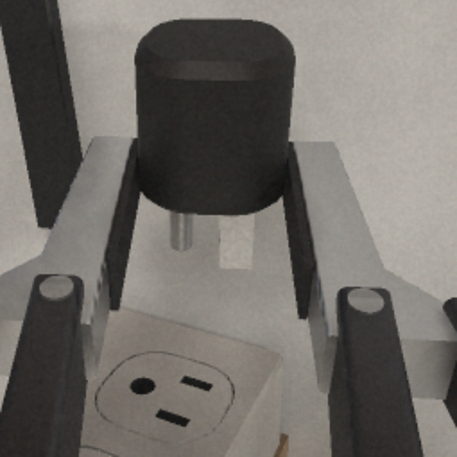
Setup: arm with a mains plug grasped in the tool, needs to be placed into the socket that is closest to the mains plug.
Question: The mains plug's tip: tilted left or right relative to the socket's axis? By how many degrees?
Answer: 0.9 degrees left
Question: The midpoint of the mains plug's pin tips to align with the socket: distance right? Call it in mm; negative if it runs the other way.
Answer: -10.2
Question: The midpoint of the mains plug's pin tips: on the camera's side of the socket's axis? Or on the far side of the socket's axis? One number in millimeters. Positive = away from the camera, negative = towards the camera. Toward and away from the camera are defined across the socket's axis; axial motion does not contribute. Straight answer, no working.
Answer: -3.2
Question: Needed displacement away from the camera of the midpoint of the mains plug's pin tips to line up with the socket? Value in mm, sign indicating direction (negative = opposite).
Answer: 3.2
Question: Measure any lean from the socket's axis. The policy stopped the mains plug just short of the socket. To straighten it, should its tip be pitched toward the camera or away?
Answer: Its tip should be pitched toward the camera.
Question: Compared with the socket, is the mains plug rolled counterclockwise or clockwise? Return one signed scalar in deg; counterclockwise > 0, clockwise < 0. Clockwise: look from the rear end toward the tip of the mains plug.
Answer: 22.9
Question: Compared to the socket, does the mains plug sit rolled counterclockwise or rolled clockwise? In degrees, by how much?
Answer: 22.9 degrees counterclockwise
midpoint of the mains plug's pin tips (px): [209, 246]
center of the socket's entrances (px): [164, 393]
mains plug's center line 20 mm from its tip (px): [211, 164]
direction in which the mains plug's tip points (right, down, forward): [0.02, 0.87, 0.50]
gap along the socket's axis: 39.9 mm
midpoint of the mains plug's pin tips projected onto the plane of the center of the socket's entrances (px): [209, 403]
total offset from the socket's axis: 10.7 mm
